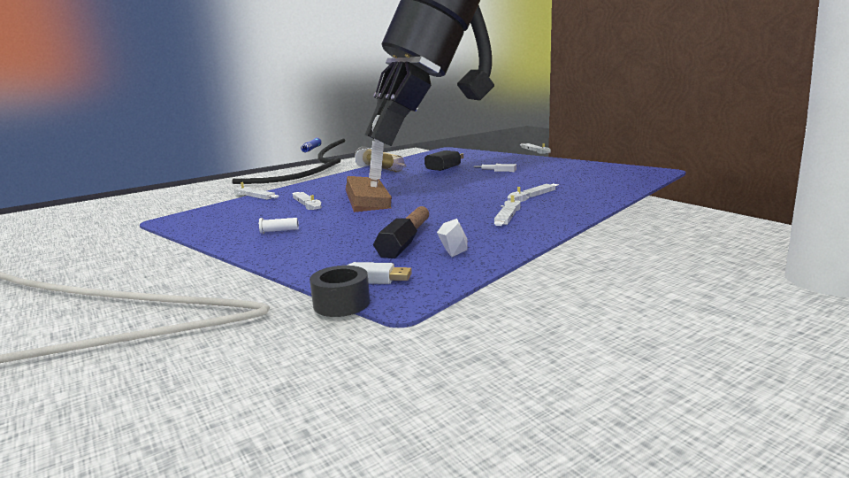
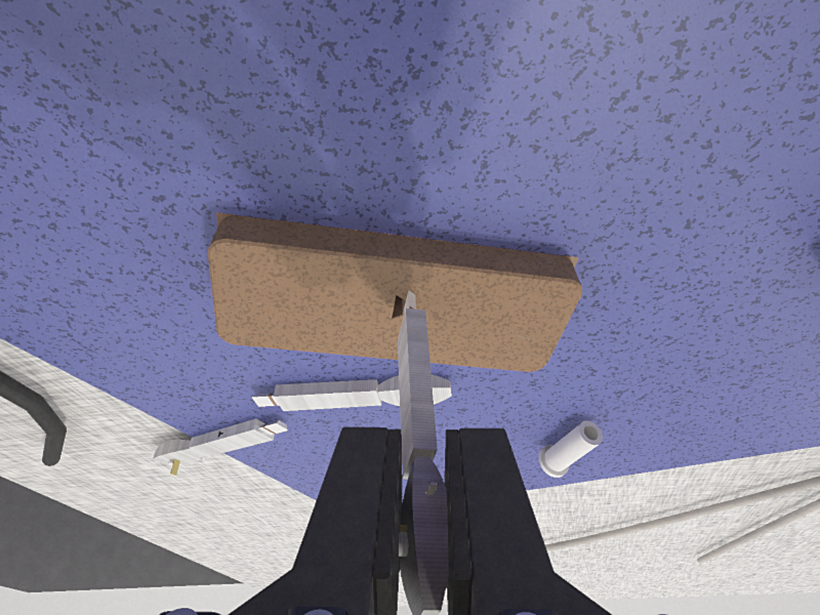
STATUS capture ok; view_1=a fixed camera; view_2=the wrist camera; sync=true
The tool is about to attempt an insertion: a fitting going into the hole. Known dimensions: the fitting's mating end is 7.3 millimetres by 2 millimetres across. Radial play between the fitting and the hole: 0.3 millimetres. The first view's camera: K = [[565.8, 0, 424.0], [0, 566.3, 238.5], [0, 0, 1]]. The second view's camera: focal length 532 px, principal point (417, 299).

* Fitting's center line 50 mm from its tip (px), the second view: (420, 484)
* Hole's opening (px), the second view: (398, 307)
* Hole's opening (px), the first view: (370, 186)
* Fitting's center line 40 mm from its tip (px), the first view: (377, 147)
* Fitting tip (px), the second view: (409, 300)
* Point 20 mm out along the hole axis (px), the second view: (399, 367)
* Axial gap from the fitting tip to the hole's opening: 0.2 mm
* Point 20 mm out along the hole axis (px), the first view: (372, 166)
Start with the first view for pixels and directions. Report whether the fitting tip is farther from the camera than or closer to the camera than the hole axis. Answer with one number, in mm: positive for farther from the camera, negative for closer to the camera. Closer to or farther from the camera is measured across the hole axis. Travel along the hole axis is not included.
-1.9
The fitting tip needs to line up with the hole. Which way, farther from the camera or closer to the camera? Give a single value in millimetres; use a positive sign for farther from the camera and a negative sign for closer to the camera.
1.9
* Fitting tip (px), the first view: (374, 186)
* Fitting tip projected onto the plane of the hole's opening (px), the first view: (374, 186)
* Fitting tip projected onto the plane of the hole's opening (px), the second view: (409, 300)
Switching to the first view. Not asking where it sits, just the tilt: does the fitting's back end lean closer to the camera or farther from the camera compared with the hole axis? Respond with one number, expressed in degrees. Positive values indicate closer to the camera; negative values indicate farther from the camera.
1.3
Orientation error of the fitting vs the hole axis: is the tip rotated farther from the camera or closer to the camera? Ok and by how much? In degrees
Farther, 1.3 degrees
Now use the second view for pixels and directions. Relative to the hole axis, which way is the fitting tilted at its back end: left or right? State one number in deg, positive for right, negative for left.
1.3
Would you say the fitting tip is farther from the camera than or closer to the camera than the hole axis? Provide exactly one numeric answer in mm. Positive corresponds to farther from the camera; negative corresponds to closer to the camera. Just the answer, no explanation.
-2.6
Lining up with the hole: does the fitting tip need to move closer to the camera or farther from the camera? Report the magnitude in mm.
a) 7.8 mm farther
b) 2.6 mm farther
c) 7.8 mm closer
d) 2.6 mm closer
b
